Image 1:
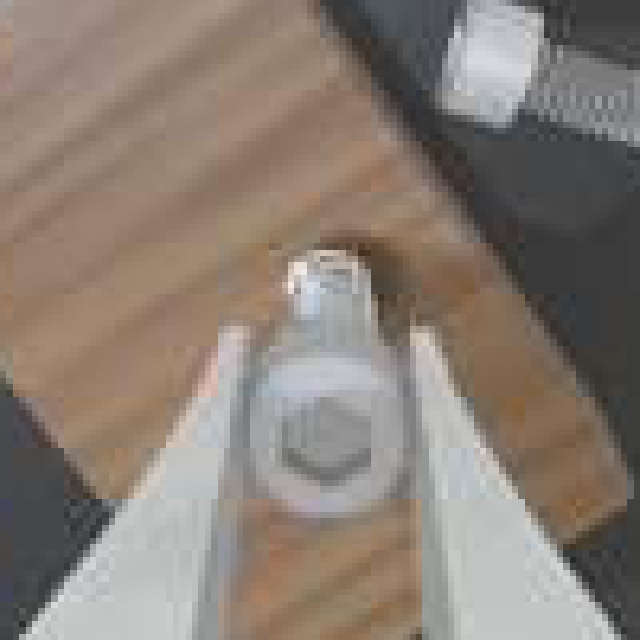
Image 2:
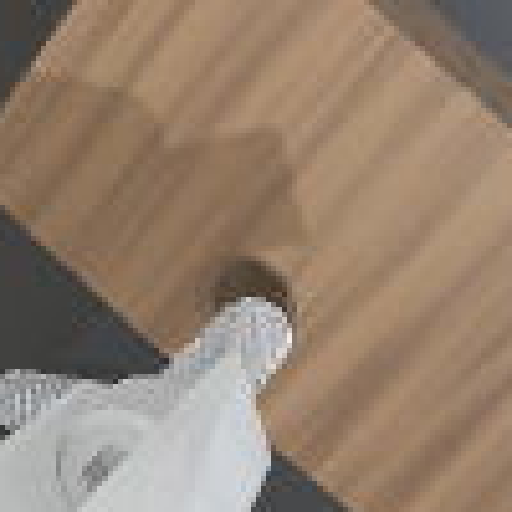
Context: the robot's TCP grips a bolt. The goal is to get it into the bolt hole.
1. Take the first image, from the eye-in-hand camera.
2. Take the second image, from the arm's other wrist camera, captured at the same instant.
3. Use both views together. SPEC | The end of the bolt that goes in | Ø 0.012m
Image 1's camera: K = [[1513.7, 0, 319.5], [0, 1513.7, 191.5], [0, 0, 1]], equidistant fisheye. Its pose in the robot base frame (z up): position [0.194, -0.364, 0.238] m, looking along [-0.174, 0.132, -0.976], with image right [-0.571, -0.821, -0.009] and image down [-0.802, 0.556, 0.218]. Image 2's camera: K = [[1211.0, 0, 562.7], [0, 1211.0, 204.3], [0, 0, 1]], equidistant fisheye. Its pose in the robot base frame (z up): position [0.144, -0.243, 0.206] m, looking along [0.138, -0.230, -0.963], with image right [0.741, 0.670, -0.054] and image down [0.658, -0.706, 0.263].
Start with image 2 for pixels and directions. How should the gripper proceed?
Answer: Move the bolt 4 mm left and 2 mm up in the image. Then slide it straight in.
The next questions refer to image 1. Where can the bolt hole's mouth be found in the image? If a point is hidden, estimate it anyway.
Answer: (355, 289)
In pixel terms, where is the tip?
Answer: (329, 288)
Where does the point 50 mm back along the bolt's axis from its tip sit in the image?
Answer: (327, 432)
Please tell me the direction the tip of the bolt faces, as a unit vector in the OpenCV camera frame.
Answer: [0.01, -0.24, 0.97]
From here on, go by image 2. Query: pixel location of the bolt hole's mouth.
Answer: (245, 303)
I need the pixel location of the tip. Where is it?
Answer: (255, 332)
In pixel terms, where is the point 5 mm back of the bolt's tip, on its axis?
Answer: (245, 343)
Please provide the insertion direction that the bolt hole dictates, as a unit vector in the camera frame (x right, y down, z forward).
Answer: [0.05, -0.26, 0.96]
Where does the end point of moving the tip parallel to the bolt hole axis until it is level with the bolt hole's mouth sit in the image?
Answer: (270, 313)
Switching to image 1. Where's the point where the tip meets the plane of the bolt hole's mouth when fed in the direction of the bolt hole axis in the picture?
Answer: (329, 272)
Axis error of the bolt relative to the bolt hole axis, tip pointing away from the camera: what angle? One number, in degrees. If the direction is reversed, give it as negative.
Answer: -1
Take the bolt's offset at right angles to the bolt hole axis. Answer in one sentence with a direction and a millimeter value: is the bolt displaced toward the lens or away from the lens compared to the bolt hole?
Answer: It is displaced 3 mm toward the lens.
